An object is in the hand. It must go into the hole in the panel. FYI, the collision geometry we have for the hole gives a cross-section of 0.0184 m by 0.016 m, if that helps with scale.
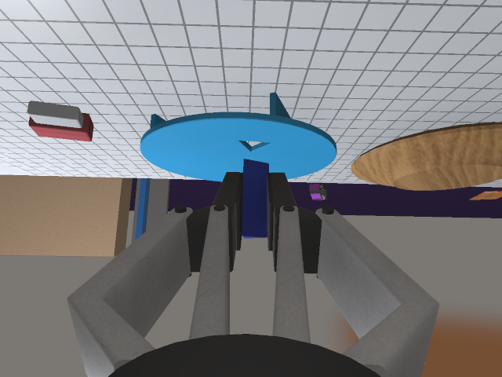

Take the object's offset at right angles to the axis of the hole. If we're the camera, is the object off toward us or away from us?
toward us
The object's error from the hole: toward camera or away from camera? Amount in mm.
Toward camera, 3.5 mm.
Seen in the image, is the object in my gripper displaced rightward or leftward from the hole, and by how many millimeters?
Leftward, 1.1 mm
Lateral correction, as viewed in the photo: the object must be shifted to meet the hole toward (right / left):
Right
